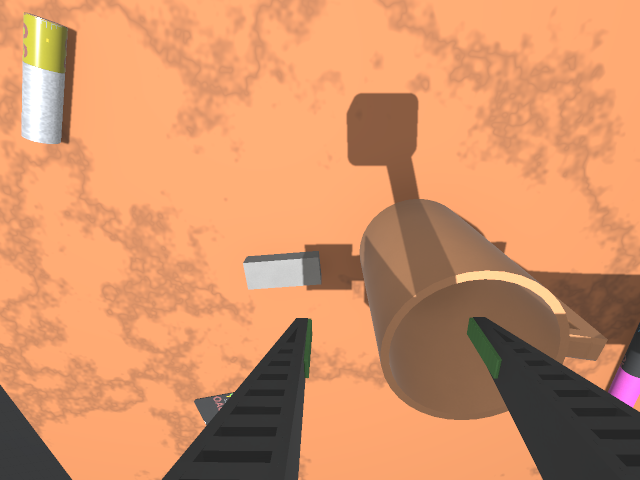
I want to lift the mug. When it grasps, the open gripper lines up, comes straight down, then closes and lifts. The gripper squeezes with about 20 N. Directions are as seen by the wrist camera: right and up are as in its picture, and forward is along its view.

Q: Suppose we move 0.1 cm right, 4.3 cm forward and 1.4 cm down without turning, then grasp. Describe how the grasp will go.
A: It's held firmly, and lifts cleanly.

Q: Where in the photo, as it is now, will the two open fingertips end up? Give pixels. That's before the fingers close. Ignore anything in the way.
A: [316, 331] and [433, 331]

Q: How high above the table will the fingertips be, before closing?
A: 6.7 cm

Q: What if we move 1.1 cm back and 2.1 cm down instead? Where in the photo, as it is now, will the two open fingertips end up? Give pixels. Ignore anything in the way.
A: [311, 391] and [481, 391]

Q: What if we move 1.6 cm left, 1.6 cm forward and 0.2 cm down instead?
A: [277, 322] and [415, 321]

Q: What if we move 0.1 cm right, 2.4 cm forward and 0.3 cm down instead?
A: [315, 319] and [447, 318]

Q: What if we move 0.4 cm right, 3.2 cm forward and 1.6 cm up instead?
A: [321, 276] and [446, 275]

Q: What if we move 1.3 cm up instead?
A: [312, 294] and [467, 292]

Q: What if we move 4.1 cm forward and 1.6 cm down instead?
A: [313, 335] and [432, 335]

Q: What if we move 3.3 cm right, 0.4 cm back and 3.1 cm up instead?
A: [397, 247] and [559, 245]
